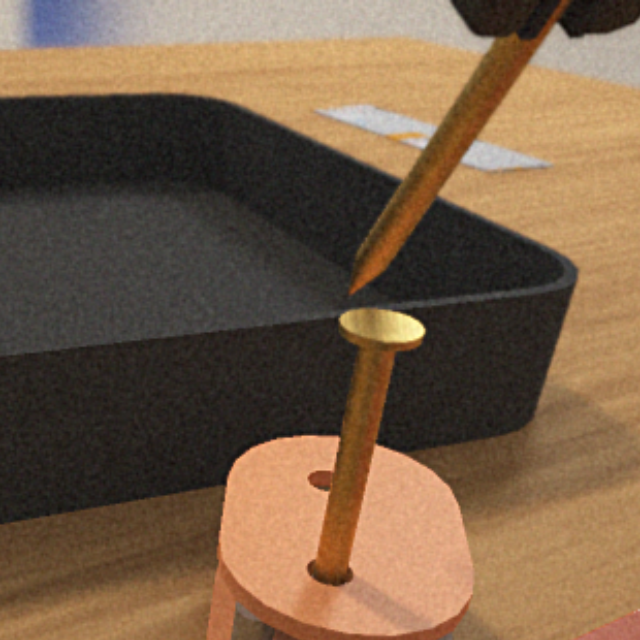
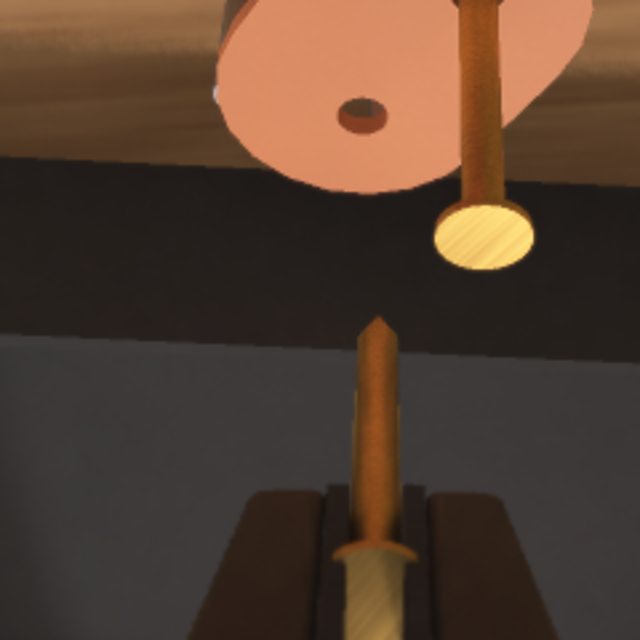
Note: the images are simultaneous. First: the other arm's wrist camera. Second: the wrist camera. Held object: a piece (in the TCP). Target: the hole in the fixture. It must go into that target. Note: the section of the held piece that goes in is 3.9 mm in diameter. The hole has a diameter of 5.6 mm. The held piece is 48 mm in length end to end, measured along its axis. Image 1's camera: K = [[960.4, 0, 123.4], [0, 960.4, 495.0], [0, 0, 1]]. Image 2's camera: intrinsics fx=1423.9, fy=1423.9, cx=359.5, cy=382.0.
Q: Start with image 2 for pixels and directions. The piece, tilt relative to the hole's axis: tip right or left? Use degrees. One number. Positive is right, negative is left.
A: 0

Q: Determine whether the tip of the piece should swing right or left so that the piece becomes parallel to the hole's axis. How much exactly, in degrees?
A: 0 degrees

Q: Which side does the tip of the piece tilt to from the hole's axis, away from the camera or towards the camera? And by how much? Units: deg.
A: away, 30 degrees

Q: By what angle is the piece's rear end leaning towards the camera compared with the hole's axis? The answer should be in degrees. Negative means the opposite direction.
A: 30

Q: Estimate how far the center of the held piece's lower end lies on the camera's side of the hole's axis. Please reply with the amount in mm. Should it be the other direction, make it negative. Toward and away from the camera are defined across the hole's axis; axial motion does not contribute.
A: 0.1
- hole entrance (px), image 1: (328, 481)
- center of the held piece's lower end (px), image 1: (350, 292)
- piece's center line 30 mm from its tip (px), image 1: (487, 87)
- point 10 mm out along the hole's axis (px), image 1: (340, 417)
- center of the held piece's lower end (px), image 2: (378, 319)
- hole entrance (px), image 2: (362, 116)
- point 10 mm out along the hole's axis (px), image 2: (359, 184)
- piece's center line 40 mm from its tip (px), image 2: (375, 536)
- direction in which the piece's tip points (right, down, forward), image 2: [0.02, -0.44, 0.90]
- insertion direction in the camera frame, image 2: [0.03, -0.83, 0.56]
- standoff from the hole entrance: 27.6 mm
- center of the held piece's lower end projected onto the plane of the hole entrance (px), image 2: (383, 116)
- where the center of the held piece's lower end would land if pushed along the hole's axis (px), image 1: (314, 484)

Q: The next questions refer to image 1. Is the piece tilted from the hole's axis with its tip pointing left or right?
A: left

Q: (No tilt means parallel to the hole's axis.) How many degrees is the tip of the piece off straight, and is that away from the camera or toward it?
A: 24°, away from the camera

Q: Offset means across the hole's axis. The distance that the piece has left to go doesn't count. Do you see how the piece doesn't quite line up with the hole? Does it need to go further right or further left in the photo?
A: It needs to go further right.

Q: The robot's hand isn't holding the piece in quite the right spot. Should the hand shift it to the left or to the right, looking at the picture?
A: It should shift it to the right.
